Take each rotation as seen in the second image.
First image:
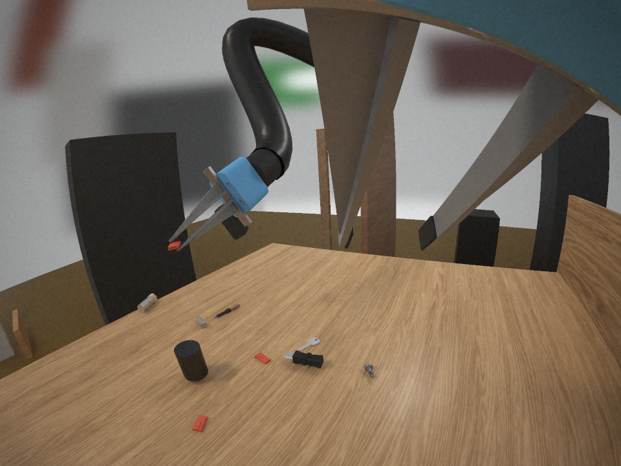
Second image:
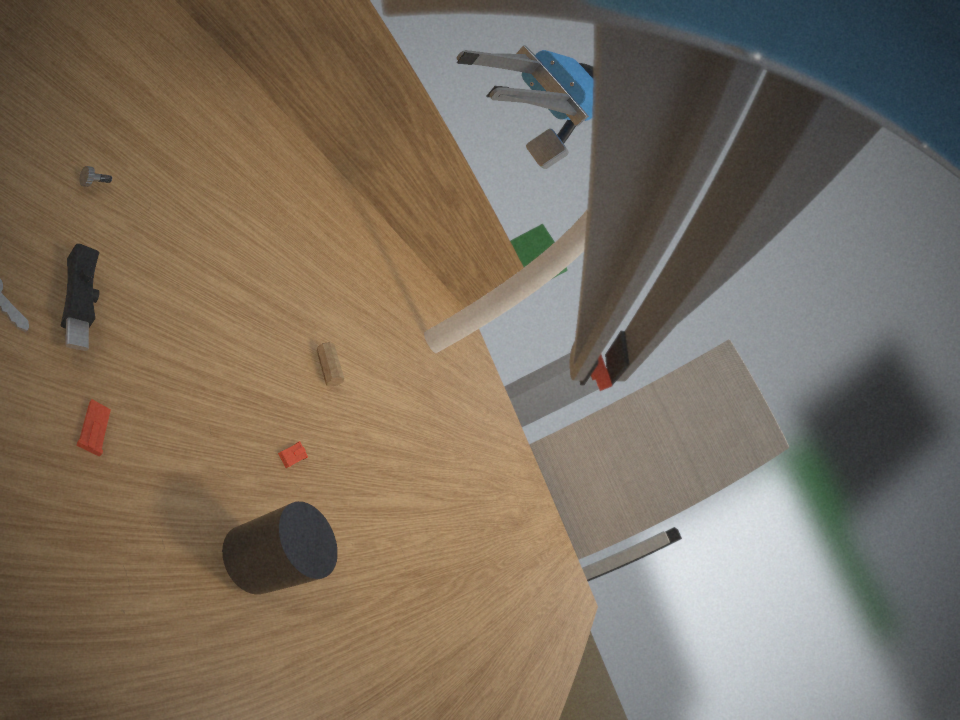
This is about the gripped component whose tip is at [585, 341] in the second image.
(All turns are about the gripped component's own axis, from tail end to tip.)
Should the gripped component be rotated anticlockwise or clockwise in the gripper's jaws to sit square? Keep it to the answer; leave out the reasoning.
Clockwise
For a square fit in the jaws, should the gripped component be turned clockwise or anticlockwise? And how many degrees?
Clockwise, 26.9°
